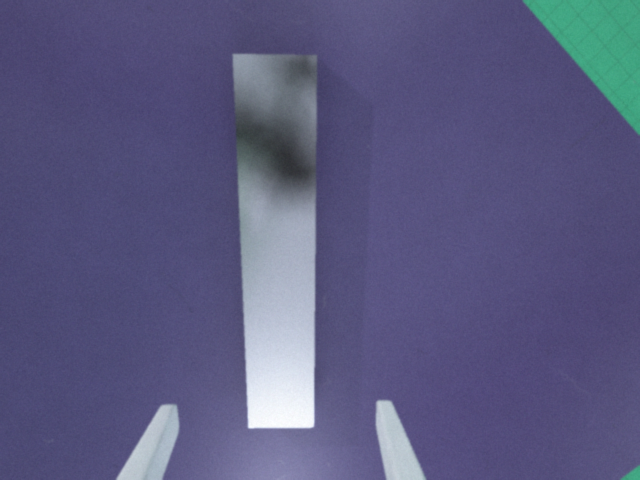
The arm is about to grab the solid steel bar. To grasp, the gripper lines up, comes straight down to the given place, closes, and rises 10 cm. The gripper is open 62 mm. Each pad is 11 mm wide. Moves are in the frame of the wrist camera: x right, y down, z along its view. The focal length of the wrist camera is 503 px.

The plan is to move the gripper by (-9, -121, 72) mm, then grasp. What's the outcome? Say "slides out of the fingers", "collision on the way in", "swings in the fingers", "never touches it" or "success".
swings in the fingers
